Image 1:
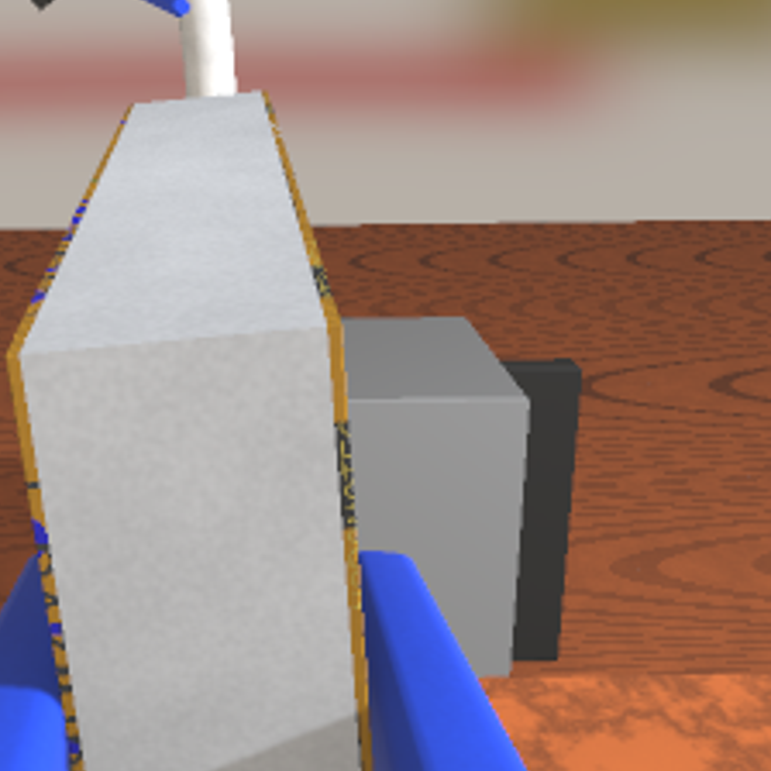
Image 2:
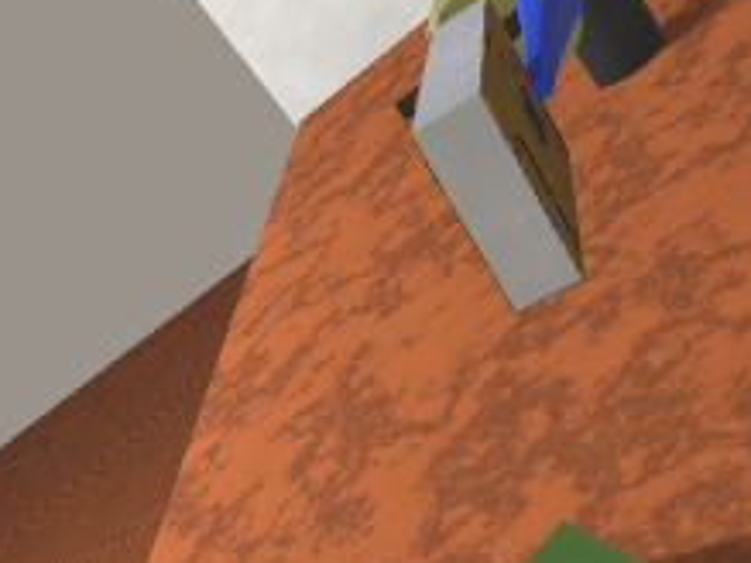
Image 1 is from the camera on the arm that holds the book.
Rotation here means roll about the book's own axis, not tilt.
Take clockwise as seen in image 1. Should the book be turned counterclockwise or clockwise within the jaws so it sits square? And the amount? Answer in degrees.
clockwise, 5 degrees

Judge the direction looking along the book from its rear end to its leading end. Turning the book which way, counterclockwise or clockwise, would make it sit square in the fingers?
clockwise

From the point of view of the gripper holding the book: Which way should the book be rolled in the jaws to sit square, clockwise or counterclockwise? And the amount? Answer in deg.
clockwise, 5 degrees

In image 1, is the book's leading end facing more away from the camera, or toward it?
away
